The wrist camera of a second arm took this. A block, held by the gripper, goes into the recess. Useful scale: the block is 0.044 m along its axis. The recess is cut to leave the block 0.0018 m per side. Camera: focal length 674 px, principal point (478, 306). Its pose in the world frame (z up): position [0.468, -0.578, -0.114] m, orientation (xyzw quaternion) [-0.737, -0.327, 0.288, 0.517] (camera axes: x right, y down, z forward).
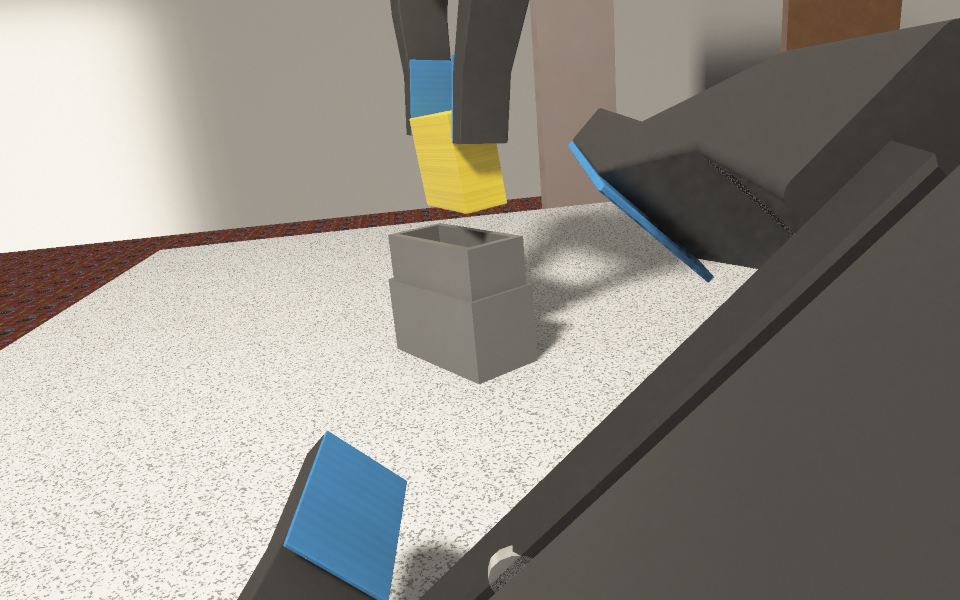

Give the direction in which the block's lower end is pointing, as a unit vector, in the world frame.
[0.06, 0.08, -1.00]

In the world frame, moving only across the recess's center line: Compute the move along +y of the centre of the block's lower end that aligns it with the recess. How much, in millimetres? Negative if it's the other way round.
-15.1

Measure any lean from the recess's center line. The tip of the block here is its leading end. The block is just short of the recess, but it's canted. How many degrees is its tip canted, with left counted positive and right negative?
-6°

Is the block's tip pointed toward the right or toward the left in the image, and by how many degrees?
Toward the right, 6°

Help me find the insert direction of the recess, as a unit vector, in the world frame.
[0.00, 0.00, -1.00]

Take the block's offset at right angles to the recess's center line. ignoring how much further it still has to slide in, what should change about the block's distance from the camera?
make it closer

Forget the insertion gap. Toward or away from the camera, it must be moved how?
Toward the camera

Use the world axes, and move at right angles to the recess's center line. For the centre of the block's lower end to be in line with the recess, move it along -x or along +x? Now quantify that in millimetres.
+x, 8.1 mm

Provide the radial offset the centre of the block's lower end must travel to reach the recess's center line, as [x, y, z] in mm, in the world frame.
[8.1, -15.1, 0.0]

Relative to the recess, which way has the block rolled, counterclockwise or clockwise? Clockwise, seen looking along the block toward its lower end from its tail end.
clockwise

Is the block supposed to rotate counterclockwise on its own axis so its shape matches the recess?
yes
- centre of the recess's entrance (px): (452, 235)
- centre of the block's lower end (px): (464, 204)
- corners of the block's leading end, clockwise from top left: (427, 205), (463, 196), (507, 203), (466, 214)
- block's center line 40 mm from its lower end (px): (448, 121)
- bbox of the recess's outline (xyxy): [398, 225, 511, 247]
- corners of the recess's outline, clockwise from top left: (398, 233), (438, 225), (511, 236), (468, 247)
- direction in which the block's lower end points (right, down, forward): [0.18, 0.94, 0.30]
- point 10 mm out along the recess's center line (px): (450, 214)
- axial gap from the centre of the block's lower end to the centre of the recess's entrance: 11.3 mm
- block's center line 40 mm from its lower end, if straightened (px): (457, 120)
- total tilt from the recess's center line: 6 degrees
